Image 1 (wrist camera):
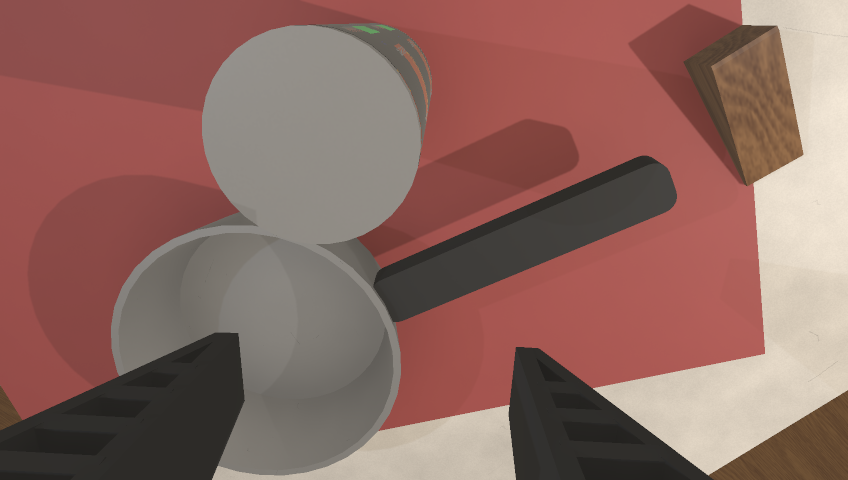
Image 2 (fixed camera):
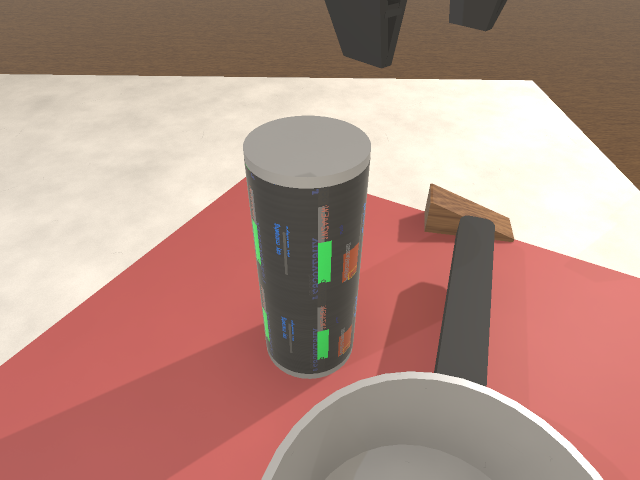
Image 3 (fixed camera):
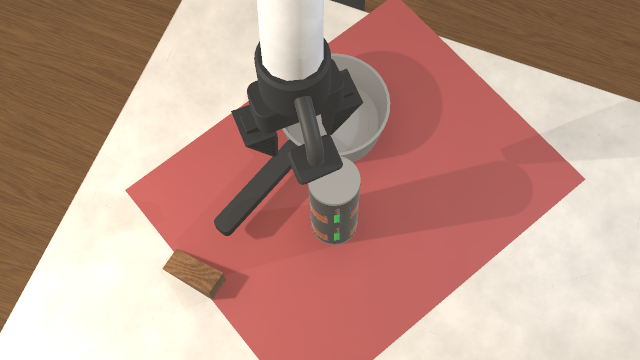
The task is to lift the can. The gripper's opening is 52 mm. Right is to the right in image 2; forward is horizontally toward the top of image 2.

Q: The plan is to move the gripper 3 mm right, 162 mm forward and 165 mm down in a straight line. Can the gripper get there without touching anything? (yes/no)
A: no
